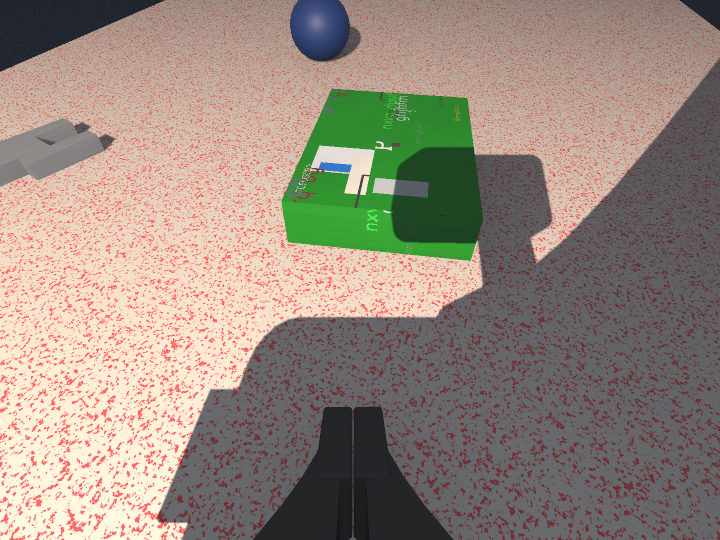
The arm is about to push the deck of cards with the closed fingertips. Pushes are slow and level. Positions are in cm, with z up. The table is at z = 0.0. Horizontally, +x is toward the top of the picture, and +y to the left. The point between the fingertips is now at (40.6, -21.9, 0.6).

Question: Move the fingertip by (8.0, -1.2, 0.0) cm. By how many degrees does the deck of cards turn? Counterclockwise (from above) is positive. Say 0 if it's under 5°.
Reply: 0

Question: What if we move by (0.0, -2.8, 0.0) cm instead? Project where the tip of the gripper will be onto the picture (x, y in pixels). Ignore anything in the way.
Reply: (470, 432)

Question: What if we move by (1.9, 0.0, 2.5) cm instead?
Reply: (354, 303)
